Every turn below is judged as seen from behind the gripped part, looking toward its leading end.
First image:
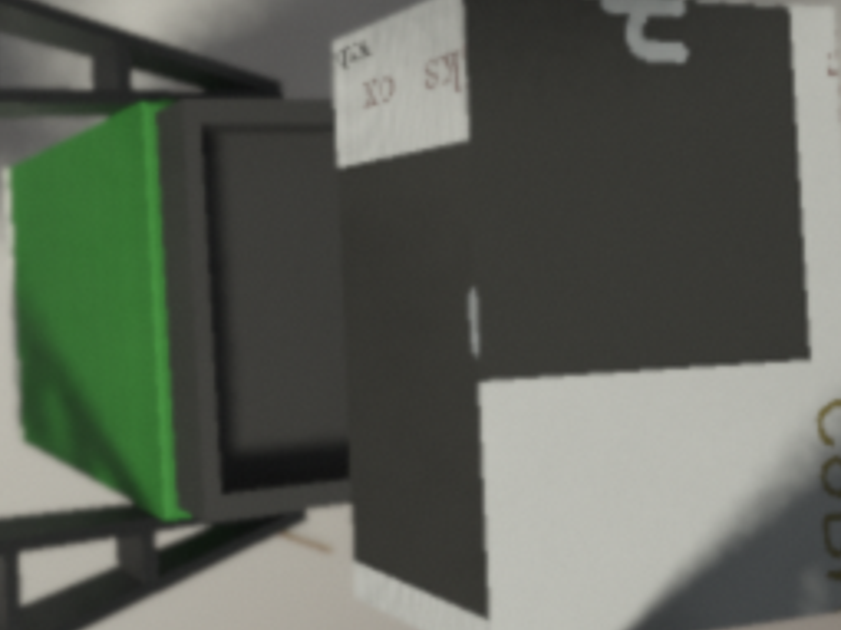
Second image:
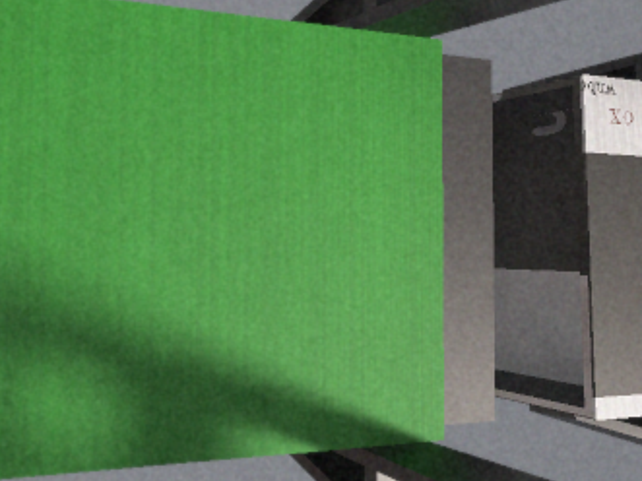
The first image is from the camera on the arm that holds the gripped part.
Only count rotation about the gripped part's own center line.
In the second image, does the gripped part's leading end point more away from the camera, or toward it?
toward

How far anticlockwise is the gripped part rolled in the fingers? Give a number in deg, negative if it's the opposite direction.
3.1

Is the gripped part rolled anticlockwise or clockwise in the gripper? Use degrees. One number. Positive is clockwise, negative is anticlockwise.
-3.1
